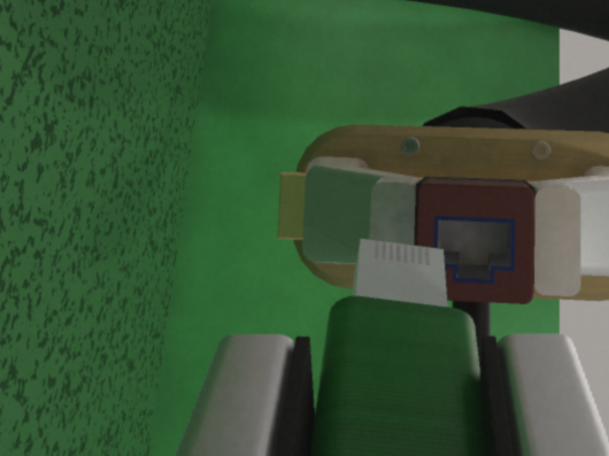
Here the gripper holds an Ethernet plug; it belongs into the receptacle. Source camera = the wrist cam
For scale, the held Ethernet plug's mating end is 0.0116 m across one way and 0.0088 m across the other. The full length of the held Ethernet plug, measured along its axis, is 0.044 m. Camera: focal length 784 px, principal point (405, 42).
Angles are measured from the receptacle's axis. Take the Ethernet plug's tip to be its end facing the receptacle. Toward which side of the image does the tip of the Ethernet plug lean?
Left
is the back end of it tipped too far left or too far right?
right
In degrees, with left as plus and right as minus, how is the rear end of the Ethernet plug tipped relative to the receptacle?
-4°
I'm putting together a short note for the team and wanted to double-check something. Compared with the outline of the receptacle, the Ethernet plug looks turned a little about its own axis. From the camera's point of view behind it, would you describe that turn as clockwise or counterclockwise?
Clockwise
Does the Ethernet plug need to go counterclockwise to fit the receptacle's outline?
Yes
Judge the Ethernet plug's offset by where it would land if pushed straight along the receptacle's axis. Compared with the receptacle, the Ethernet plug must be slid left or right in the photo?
Right
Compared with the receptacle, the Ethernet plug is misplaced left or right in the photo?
Left
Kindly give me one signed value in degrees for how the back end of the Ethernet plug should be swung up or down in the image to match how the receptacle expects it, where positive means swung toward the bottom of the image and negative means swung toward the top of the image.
-30°
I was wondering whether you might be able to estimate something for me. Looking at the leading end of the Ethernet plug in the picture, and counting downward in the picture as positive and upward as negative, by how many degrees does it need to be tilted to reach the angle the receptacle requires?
+30°
